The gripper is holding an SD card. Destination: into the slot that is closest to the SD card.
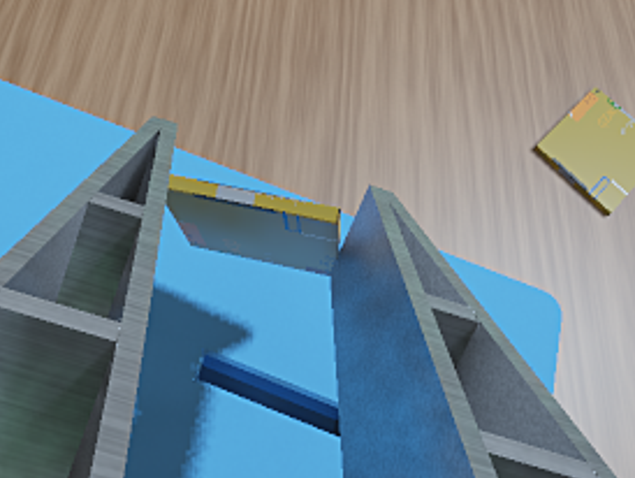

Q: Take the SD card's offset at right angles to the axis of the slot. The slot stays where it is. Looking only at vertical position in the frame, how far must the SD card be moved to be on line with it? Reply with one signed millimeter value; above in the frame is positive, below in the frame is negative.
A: -18.9 mm
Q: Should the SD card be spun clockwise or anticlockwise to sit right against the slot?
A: clockwise
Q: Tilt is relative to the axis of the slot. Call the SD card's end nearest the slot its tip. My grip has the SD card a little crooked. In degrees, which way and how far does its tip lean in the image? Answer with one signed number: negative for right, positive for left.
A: -13°
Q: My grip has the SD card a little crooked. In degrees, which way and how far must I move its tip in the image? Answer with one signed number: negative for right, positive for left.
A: 13°
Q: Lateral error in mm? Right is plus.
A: -3.7 mm
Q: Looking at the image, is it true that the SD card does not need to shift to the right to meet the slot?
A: No
